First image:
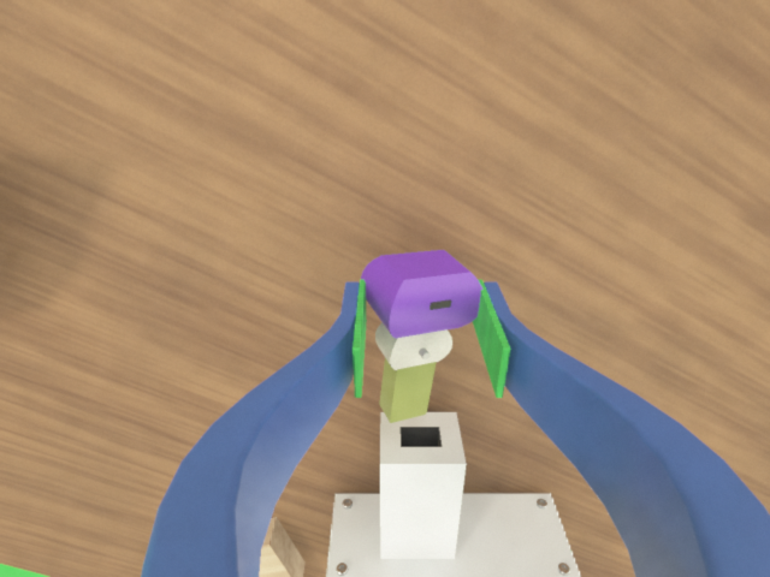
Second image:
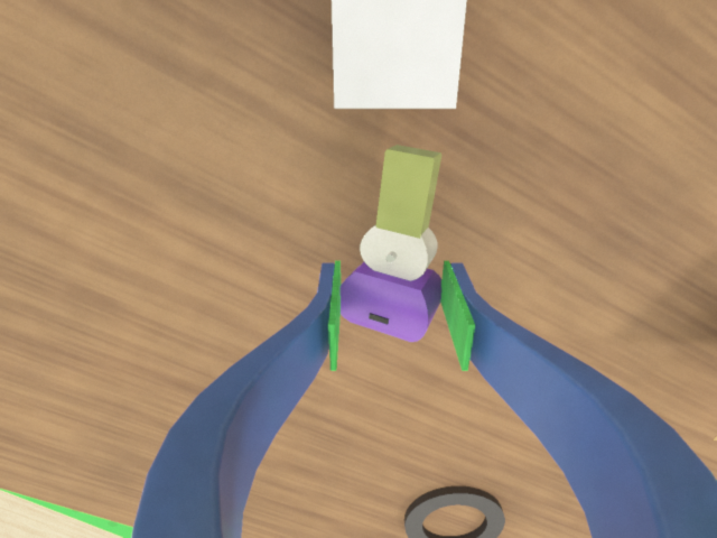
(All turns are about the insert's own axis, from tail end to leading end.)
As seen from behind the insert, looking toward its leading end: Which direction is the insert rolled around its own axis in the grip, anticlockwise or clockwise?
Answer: anticlockwise

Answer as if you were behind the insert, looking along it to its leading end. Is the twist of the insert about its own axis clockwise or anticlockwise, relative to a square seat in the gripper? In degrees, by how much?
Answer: 23° anticlockwise

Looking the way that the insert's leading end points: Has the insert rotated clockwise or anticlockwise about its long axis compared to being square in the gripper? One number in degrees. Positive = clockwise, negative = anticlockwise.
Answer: -23

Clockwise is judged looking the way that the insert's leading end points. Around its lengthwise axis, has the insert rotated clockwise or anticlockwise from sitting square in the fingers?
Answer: anticlockwise
